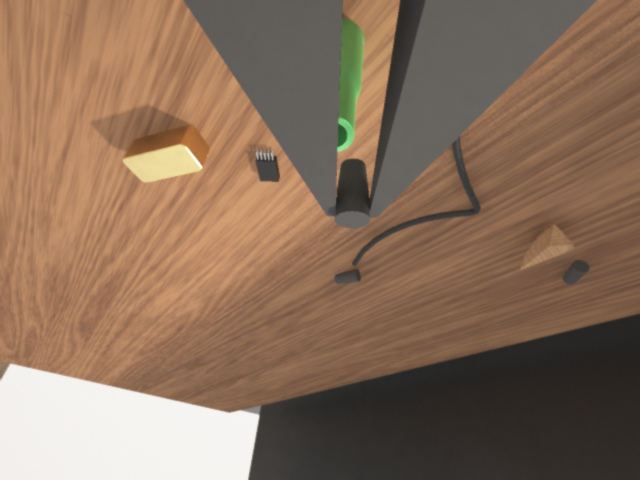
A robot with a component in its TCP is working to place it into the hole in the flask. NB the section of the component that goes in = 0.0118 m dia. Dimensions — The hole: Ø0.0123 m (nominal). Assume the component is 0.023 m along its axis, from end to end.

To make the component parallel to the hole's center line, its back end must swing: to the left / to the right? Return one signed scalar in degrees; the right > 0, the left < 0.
-3
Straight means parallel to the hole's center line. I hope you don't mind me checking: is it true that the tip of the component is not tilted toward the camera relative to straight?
No
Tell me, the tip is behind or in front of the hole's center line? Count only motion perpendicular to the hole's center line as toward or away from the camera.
Behind
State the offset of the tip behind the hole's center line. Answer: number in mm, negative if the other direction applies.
5
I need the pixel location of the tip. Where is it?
x=353, y=166
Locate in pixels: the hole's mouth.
x=331, y=135
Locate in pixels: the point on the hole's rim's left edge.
x=316, y=134
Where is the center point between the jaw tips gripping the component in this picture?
x=351, y=212
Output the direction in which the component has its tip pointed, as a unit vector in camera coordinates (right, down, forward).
[0.05, -0.90, 0.43]
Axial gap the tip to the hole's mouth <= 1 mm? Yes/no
No
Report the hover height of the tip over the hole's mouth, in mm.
11 mm
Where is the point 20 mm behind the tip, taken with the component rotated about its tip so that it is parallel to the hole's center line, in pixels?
x=350, y=205
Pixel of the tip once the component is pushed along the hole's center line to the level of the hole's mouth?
x=354, y=147
